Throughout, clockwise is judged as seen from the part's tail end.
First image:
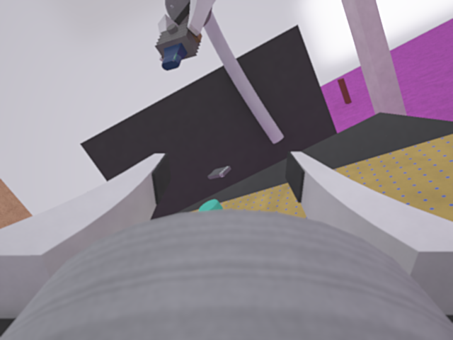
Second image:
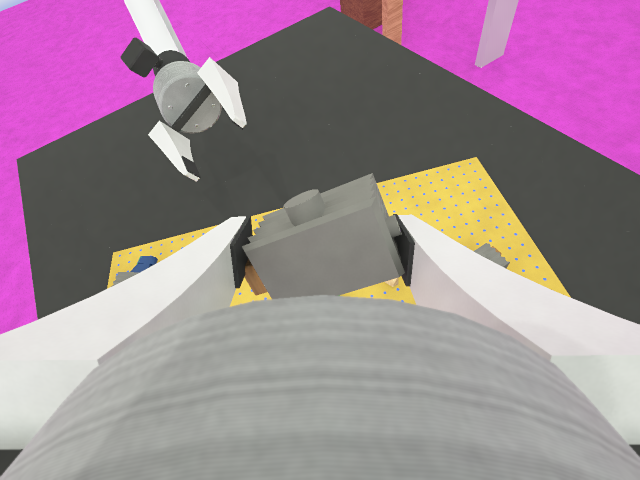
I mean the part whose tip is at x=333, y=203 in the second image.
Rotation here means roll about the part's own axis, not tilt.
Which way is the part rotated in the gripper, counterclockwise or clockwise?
Counterclockwise
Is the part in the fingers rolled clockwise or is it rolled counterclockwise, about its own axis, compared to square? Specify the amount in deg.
Counterclockwise, 23 degrees
